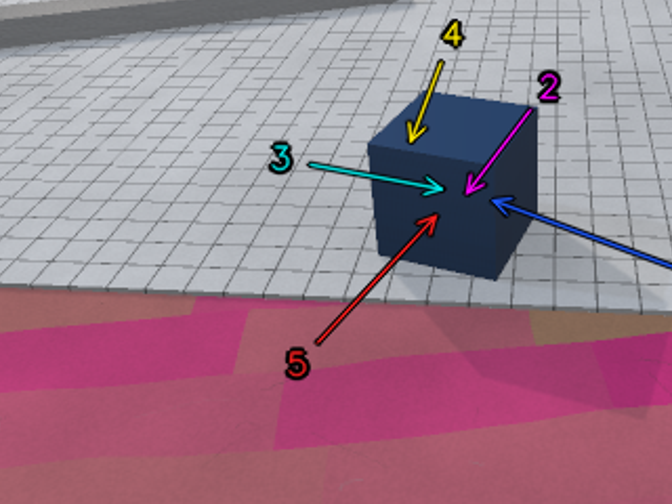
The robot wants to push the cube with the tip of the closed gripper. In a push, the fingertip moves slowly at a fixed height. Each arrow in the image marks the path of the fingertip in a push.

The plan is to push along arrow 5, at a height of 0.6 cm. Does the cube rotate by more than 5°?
Yes.
